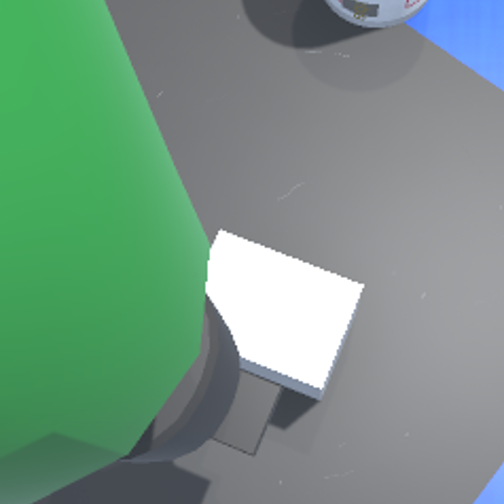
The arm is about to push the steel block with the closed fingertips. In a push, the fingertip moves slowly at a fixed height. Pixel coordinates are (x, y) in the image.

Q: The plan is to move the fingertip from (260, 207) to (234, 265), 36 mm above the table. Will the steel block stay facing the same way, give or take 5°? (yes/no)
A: no

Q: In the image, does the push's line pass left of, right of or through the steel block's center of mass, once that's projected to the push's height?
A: Left of it

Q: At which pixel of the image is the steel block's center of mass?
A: (273, 320)

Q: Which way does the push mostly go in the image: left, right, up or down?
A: down
